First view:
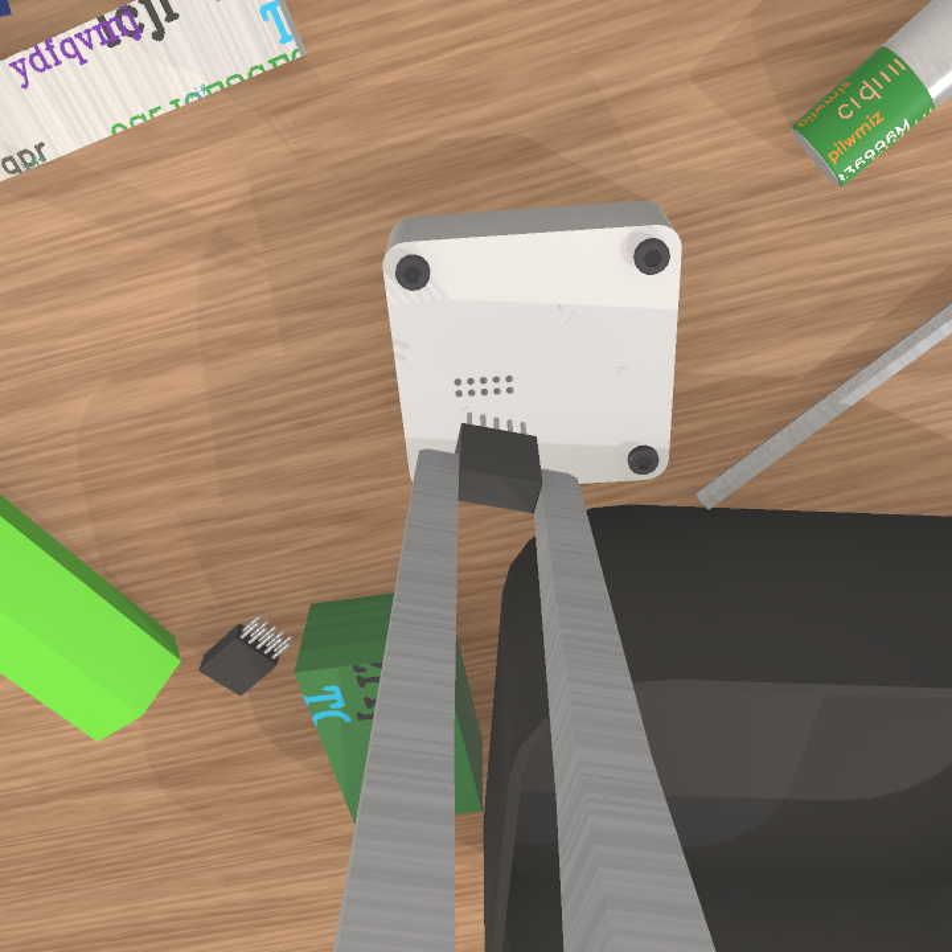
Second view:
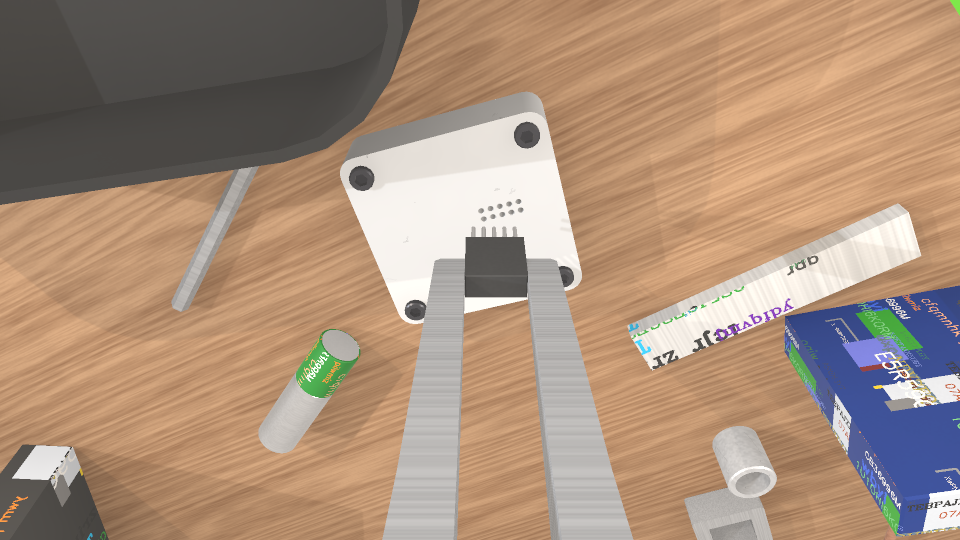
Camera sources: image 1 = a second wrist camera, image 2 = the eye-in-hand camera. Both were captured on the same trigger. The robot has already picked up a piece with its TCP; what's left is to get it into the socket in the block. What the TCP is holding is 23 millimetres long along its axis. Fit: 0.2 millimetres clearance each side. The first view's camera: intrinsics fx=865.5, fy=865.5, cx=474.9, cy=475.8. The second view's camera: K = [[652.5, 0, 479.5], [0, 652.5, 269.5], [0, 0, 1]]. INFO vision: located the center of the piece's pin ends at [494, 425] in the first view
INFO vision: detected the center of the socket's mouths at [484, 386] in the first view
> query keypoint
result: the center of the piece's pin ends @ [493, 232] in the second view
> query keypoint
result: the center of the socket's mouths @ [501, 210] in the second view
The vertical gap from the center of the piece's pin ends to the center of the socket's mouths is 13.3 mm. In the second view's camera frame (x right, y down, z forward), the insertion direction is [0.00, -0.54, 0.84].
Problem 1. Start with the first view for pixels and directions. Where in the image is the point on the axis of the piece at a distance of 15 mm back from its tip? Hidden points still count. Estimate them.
[496, 466]
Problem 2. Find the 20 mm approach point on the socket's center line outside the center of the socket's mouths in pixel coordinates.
[484, 437]
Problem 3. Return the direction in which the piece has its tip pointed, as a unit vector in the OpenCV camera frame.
[0.00, -0.53, 0.85]
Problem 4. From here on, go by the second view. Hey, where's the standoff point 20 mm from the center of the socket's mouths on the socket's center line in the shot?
[503, 249]
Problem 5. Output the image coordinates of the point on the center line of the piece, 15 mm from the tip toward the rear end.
[495, 266]
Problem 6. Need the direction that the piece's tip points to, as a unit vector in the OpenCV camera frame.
[0.00, -0.56, 0.83]
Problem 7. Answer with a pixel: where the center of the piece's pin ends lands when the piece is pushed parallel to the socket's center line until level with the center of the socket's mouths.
[493, 207]
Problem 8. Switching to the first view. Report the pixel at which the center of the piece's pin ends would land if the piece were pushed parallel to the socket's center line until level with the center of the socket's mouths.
[493, 392]
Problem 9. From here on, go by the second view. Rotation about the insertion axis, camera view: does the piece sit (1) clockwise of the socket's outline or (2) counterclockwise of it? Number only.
1
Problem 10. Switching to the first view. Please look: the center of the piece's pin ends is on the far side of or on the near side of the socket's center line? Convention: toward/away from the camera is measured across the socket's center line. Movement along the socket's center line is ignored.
Far side
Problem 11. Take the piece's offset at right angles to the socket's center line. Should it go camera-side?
Yes.
